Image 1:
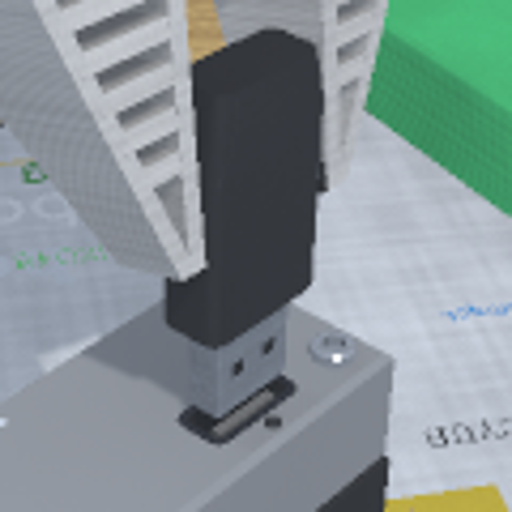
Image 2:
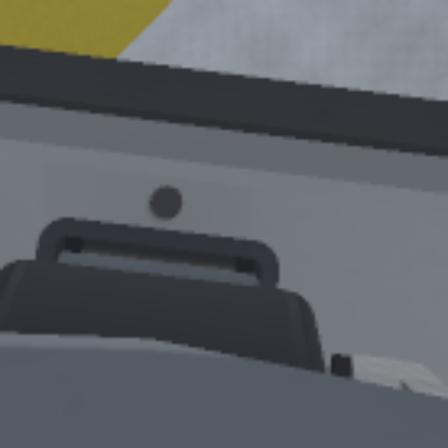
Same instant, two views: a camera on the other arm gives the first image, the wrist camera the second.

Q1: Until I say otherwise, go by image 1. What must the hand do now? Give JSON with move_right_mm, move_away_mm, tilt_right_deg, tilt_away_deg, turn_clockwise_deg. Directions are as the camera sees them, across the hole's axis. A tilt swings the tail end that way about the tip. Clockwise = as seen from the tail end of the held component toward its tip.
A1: {"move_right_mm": 0.1, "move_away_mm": 0.0, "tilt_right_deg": 0, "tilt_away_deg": 0, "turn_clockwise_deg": 0}
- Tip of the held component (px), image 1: (237, 387)
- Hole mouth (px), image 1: (238, 403)
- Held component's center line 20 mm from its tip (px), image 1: (241, 245)
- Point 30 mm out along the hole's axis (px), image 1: (243, 186)
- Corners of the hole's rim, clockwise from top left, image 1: (184, 419), (256, 368), (290, 387), (218, 440)
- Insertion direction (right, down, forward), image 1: [-0.13, 0.79, 0.60]
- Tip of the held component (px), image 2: (154, 299)
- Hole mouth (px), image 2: (154, 289)
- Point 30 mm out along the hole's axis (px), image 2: (135, 429)
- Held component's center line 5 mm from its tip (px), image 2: (151, 318)
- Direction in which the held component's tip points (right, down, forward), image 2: [-0.06, 0.00, 1.00]
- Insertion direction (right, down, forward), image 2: [-0.06, 0.00, 1.00]
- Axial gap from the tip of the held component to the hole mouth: 2.5 mm
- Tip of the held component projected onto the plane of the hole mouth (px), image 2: (155, 290)
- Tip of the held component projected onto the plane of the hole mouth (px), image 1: (237, 403)
